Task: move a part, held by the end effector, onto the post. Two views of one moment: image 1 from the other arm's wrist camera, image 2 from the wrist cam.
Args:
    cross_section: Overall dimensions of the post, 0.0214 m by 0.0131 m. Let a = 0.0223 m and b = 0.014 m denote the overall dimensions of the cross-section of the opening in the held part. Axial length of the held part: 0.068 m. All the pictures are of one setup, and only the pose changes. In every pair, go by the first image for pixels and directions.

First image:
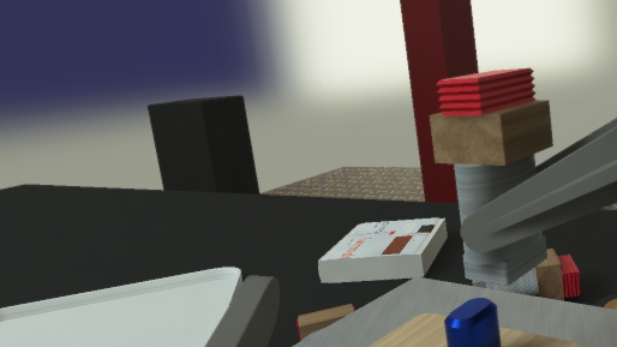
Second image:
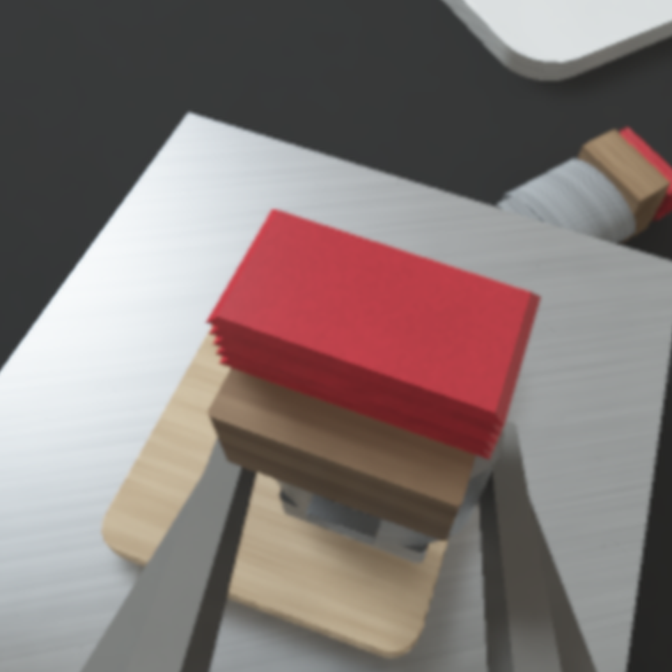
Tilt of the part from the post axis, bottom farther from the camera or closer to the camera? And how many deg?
0°
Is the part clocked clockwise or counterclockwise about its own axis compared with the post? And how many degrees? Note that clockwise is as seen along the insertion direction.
Clockwise, 1°
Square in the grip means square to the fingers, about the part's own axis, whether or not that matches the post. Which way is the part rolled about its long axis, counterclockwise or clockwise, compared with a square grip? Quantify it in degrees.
Clockwise, 16°
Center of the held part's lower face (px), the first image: (507, 268)

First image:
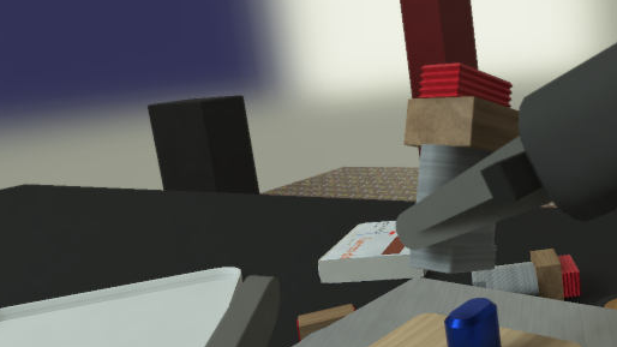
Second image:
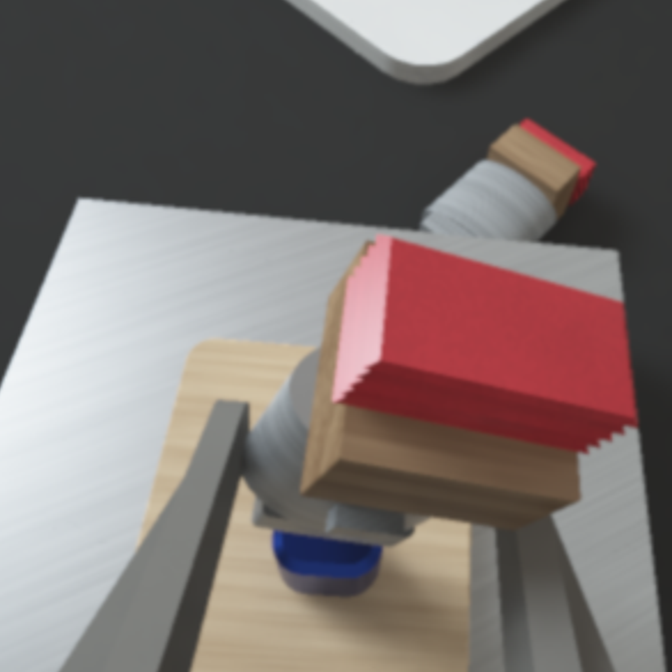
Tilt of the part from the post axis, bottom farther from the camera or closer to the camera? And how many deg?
Closer, 14°
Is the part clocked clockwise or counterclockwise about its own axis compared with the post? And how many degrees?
0°
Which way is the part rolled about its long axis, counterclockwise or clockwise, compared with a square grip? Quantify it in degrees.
0°
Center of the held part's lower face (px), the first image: (452, 268)

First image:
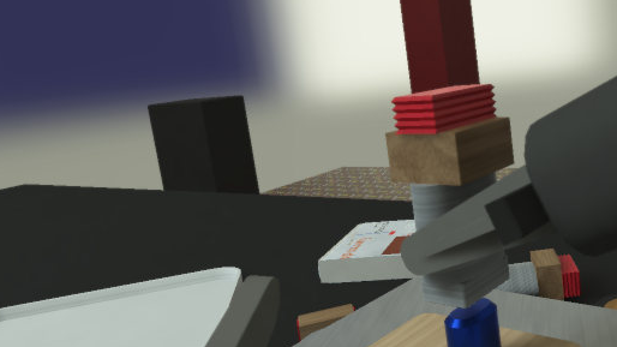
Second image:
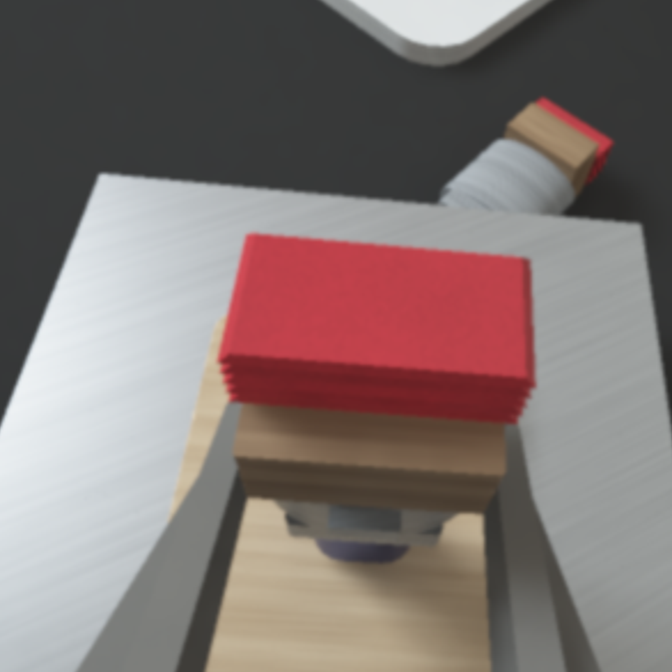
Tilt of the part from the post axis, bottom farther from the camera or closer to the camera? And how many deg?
0°
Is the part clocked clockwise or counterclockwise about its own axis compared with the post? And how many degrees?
0°
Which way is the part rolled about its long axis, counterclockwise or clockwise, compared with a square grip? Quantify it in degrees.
0°
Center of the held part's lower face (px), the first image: (468, 289)
